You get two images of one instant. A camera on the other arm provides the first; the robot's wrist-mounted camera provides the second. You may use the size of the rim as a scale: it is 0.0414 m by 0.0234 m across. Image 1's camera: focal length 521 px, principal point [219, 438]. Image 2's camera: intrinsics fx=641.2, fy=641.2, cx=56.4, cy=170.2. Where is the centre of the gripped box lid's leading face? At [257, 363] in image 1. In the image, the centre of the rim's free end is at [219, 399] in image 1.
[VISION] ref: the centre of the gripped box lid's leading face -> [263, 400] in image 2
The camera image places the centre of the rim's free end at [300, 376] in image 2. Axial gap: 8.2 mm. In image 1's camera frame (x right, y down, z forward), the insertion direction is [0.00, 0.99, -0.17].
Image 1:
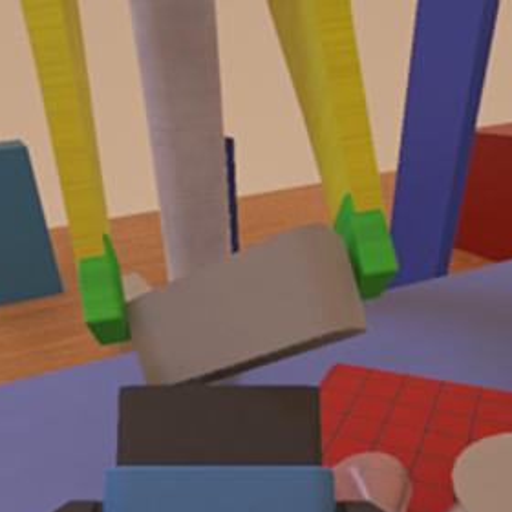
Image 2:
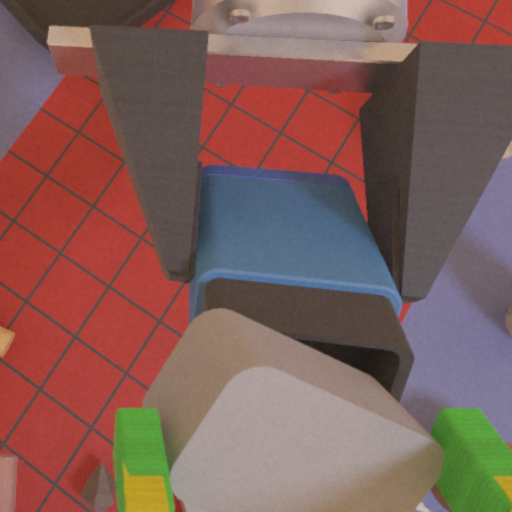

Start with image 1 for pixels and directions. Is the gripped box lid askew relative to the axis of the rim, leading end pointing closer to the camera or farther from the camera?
farther
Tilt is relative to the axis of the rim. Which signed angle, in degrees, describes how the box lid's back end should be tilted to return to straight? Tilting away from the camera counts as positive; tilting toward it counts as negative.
+13°
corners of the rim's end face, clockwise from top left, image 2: [208, 323], [418, 348], [390, 429], [197, 402]
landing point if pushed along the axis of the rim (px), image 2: [259, 371]
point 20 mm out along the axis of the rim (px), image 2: [316, 455]
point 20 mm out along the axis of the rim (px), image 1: [219, 313]
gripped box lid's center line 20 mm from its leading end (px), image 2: [310, 470]
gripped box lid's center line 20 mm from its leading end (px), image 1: [233, 276]
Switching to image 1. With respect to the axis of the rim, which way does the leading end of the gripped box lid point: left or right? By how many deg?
right, 16°
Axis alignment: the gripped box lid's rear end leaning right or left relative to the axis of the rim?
left
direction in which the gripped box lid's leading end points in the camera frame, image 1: [0.28, 0.96, 0.05]
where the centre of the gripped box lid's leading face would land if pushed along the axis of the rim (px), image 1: [258, 399]
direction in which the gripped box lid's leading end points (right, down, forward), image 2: [-0.11, -0.28, 0.96]
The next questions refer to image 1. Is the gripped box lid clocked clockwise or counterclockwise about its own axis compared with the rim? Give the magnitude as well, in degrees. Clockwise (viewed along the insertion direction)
clockwise, 28°
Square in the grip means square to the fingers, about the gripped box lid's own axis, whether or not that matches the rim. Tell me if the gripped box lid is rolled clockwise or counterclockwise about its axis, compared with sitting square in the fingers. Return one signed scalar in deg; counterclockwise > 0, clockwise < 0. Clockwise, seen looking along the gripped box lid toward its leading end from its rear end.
-28
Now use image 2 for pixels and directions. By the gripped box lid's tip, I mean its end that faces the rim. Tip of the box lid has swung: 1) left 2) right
1
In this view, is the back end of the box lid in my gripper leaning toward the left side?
No
